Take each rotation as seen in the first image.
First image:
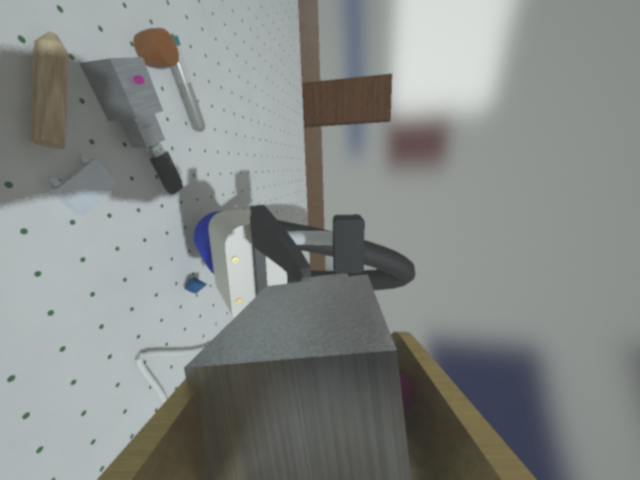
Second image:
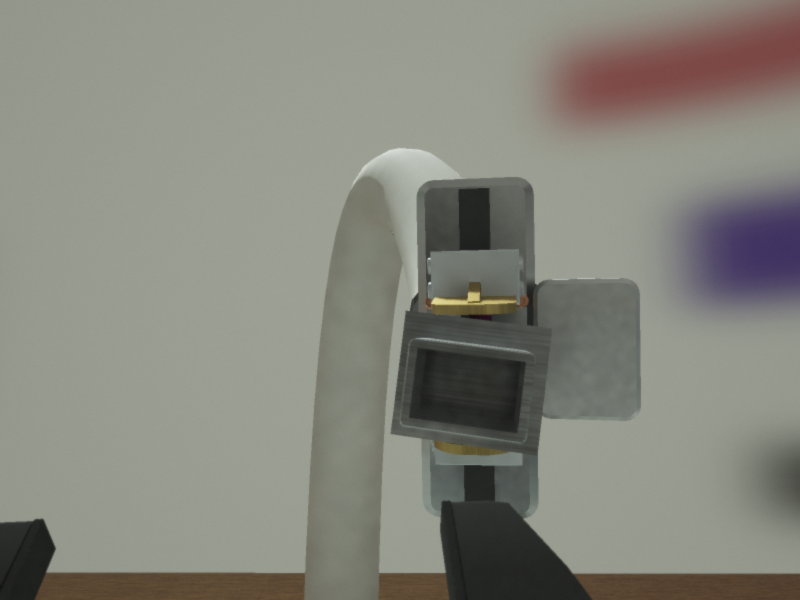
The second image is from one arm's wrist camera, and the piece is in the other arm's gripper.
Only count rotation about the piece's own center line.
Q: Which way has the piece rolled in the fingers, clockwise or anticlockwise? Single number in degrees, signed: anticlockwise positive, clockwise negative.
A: 8
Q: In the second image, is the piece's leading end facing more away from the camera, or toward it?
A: Toward
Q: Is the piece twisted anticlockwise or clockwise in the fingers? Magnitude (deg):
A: Anticlockwise, 8°
